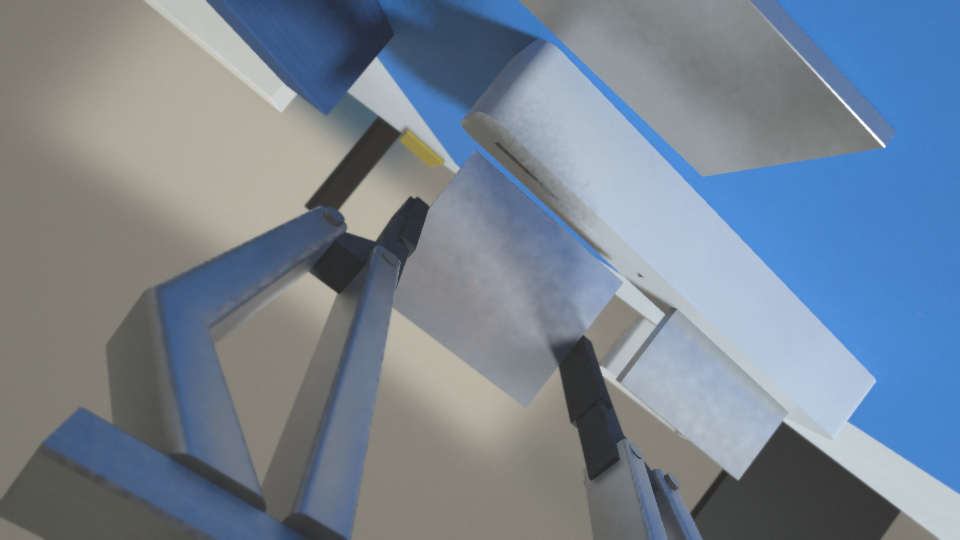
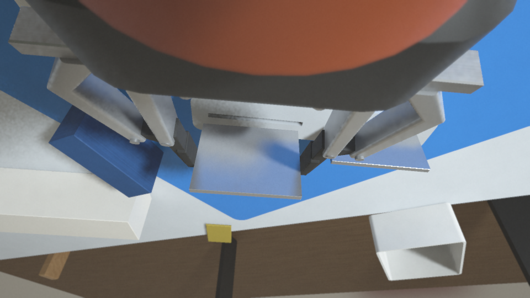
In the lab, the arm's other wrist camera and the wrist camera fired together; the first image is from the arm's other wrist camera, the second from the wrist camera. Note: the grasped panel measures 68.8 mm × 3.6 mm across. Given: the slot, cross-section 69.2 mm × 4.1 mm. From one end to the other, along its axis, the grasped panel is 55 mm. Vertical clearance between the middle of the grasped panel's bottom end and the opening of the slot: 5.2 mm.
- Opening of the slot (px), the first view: [572, 213]
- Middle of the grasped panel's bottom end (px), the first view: [551, 219]
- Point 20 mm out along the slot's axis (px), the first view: [535, 261]
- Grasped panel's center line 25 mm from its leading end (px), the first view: [505, 277]
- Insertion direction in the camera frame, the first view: [0.62, -0.78, 0.06]
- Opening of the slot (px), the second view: [255, 119]
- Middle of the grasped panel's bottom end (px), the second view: [251, 128]
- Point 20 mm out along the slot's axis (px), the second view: [254, 140]
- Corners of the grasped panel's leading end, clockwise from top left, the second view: [203, 123], [298, 130], [297, 133], [203, 126]
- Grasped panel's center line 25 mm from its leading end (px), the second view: [248, 155]
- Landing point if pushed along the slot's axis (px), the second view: [251, 123]
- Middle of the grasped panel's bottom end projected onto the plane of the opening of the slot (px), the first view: [561, 207]
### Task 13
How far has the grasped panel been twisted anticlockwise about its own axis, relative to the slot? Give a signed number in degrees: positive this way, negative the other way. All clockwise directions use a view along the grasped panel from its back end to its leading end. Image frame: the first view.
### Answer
1
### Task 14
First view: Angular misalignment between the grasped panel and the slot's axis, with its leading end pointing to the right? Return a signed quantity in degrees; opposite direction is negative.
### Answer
0
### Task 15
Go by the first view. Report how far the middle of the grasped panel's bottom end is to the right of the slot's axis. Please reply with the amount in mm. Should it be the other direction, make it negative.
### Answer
-4
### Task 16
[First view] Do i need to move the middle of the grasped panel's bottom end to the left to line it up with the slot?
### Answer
No
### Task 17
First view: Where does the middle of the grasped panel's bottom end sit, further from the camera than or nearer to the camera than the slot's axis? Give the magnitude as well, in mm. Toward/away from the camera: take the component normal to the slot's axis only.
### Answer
3 mm further
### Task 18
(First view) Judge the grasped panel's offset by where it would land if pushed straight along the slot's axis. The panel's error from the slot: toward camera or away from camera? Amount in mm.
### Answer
Away from camera, 3 mm.
